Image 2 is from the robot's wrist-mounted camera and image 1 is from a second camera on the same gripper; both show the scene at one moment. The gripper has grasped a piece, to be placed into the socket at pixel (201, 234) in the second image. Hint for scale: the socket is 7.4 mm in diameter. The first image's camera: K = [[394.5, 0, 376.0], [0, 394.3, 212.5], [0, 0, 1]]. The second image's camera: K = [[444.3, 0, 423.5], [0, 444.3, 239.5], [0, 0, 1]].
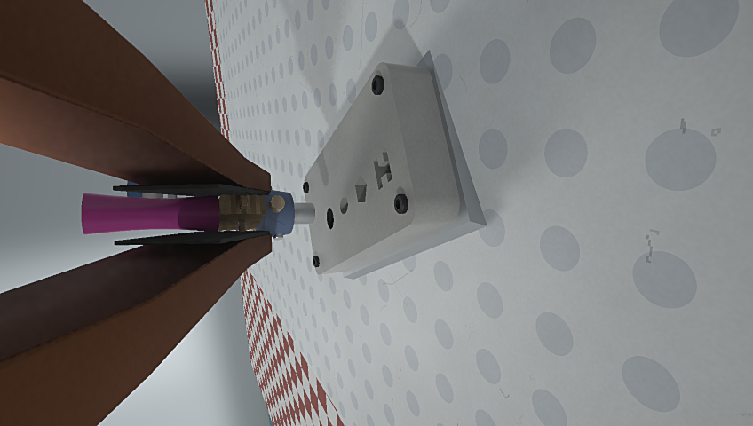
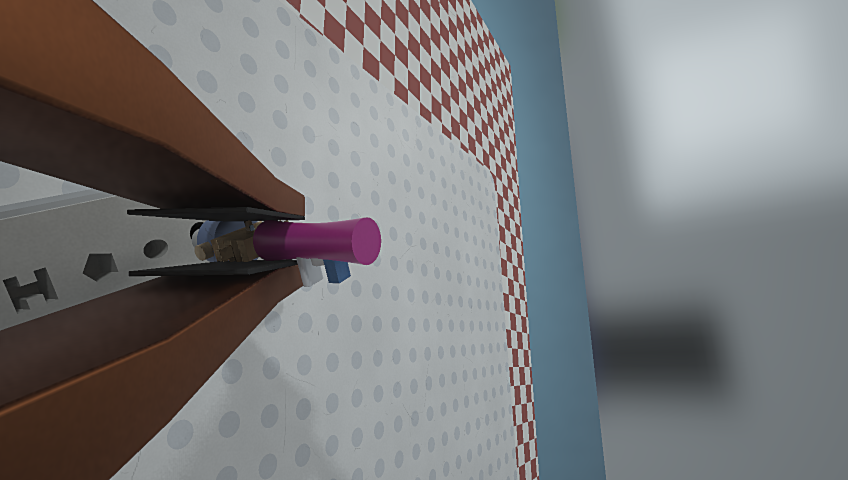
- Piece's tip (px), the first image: [311, 213]
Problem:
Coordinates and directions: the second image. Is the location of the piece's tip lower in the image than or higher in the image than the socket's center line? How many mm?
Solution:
Lower, 1.9 mm
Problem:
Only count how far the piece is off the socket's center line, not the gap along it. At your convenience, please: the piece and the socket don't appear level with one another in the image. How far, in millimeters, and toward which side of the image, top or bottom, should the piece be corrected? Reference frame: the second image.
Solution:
Toward the top, 1.9 mm
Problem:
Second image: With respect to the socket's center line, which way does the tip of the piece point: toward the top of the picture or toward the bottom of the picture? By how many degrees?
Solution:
Up, 3°
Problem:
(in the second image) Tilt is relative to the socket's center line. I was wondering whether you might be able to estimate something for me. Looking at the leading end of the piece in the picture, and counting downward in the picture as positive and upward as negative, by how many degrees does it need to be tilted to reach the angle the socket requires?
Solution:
+3°
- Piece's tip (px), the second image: [202, 240]
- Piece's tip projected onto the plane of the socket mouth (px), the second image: [184, 241]
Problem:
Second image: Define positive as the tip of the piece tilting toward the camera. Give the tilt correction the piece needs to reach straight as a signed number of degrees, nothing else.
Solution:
3
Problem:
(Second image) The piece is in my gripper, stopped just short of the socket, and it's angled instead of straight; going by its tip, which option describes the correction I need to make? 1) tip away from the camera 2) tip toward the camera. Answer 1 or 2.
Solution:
2
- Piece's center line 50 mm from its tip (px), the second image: [325, 240]
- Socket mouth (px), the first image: [330, 218]
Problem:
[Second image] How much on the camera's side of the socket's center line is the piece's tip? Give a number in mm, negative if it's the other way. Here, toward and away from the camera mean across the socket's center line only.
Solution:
5.8
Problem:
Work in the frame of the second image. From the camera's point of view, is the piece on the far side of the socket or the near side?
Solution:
The near side
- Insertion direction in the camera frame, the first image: [0.90, -0.06, 0.43]
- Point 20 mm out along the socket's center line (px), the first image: [274, 222]
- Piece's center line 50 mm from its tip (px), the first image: [141, 213]
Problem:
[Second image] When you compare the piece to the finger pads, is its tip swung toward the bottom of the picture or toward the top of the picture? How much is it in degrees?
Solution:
Up, 1°
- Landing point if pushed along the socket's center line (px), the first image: [334, 212]
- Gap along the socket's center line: 8.3 mm
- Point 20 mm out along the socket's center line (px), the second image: [244, 230]
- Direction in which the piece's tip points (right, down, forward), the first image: [0.88, 0.00, 0.48]
